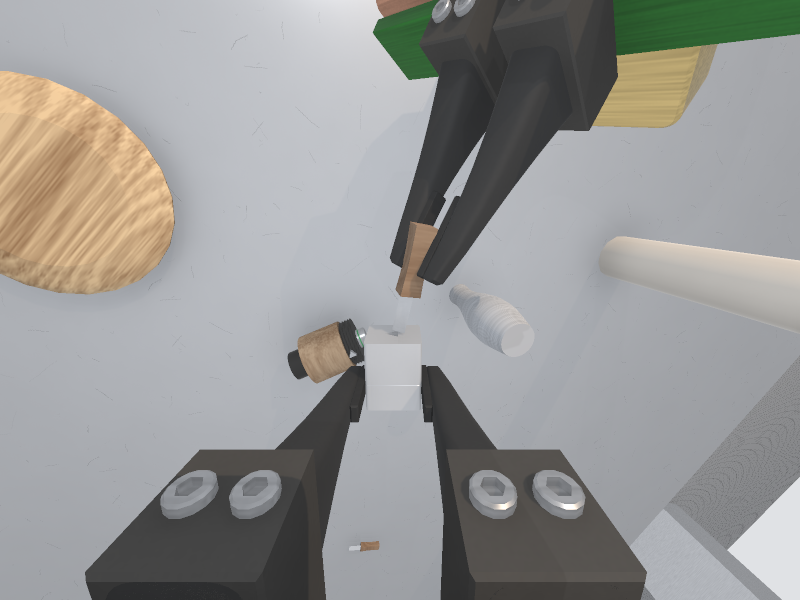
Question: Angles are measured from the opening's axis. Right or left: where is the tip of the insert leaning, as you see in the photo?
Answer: left
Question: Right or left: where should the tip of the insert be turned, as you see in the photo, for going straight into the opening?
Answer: right
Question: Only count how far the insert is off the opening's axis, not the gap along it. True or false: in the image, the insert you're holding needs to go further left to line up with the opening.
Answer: True
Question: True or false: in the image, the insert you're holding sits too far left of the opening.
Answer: False
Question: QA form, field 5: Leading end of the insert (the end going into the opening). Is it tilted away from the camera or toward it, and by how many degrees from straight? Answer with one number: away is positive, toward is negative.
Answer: 7°
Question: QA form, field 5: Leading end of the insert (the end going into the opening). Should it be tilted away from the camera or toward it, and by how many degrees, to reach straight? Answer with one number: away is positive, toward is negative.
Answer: -7°
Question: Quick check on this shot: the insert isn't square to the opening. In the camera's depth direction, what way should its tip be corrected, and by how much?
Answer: Toward the camera, 7°
